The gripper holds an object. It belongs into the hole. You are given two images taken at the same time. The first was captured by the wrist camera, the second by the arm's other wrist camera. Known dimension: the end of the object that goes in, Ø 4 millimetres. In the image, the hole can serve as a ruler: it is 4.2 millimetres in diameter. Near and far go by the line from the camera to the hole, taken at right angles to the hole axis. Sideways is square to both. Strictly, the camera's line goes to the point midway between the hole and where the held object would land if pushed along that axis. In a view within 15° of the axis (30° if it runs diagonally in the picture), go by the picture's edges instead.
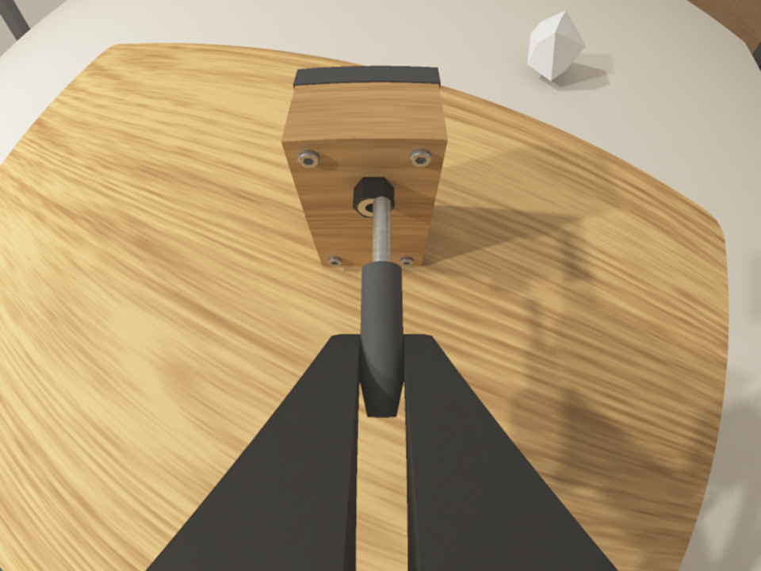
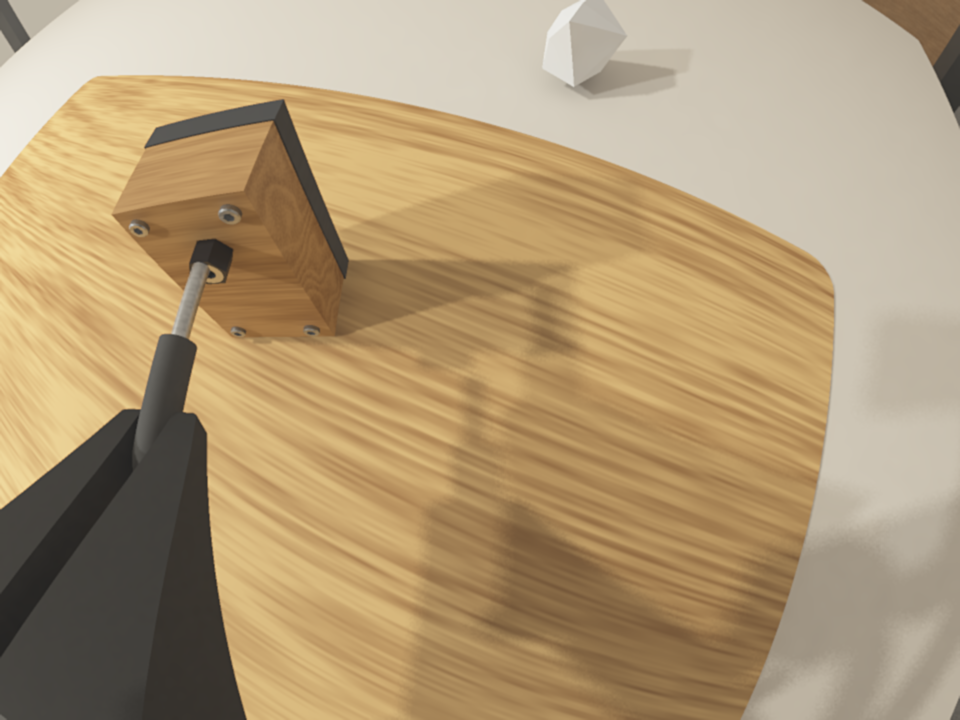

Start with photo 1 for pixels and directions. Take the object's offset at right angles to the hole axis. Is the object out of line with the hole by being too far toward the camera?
Yes
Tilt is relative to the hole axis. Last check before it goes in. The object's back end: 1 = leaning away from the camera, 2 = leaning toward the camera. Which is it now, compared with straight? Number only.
2
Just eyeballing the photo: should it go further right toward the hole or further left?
It should go further left.
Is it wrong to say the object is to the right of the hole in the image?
No
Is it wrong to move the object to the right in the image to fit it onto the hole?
Yes
